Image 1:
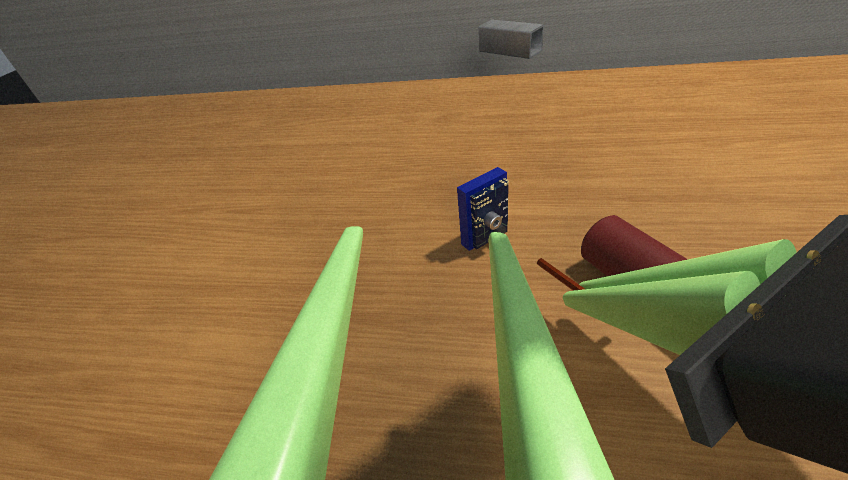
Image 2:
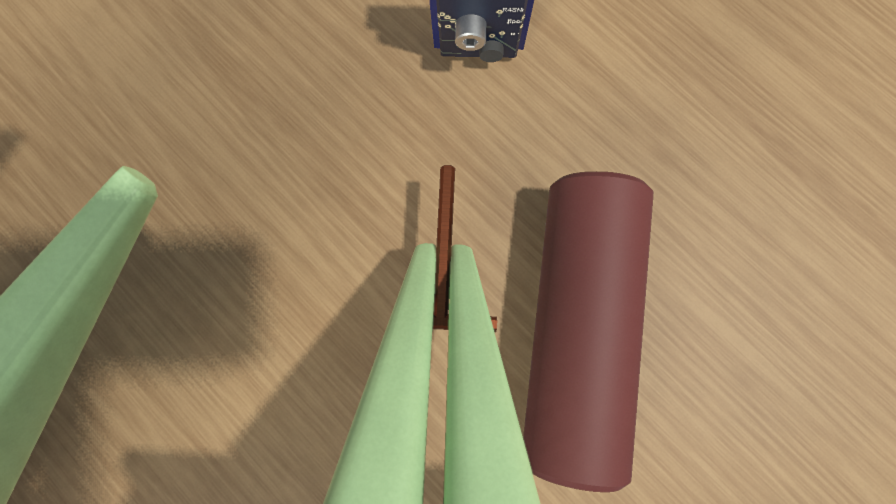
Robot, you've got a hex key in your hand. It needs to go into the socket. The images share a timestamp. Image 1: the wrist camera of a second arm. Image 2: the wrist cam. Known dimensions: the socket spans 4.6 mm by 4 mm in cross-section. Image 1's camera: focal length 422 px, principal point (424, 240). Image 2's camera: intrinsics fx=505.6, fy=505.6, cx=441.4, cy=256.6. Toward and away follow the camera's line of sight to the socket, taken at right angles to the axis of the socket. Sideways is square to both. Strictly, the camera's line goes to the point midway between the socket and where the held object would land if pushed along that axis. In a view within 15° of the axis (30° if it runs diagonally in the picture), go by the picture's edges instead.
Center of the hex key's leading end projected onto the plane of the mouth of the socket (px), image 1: (489, 225)
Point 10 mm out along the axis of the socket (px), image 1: (508, 231)
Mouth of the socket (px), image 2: (470, 43)
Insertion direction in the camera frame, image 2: [0.04, -0.99, 0.14]
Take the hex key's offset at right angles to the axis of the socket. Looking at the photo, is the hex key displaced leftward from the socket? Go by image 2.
Yes
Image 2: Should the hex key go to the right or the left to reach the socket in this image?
The right
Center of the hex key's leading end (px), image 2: (447, 166)
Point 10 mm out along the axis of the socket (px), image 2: (469, 75)
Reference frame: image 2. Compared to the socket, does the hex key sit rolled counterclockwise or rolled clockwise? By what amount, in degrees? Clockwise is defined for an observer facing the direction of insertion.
Hard to tell from this view: somewhere between 12 degrees clockwise and 17 degrees counterclockwise. A closer look or another angle would help.
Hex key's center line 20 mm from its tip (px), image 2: (444, 236)
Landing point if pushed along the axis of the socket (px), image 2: (453, 41)
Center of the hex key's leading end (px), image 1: (539, 261)
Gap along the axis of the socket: 38 mm
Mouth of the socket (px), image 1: (496, 223)
